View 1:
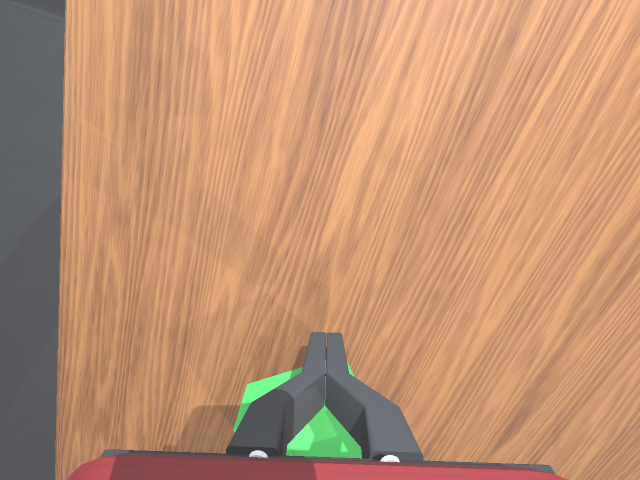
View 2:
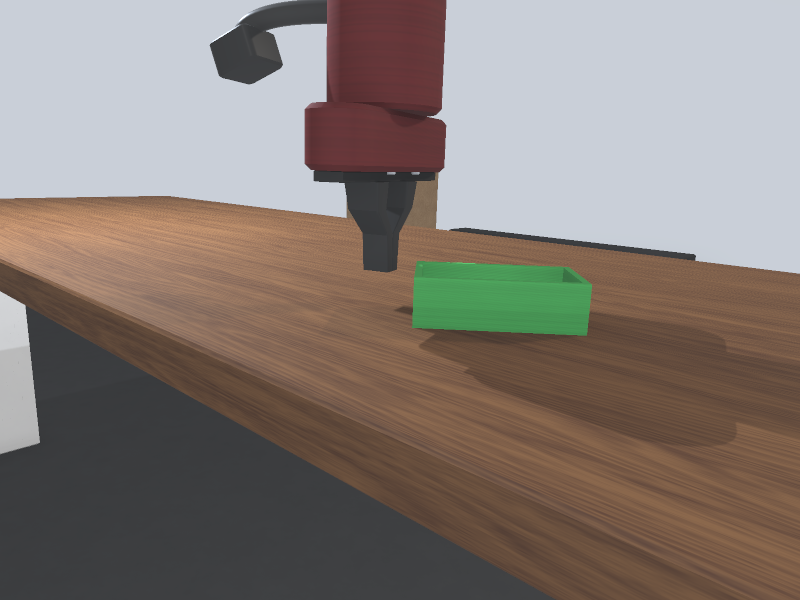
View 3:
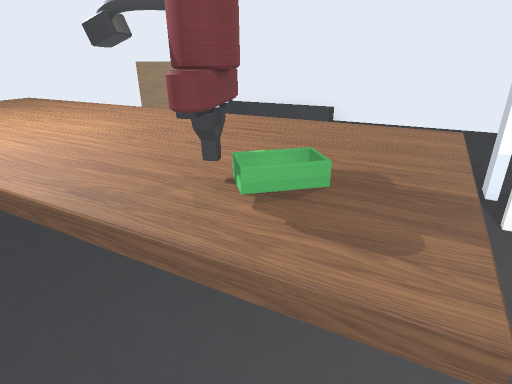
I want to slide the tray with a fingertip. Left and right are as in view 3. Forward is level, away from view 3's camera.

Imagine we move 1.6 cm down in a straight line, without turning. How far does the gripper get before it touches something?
All the way
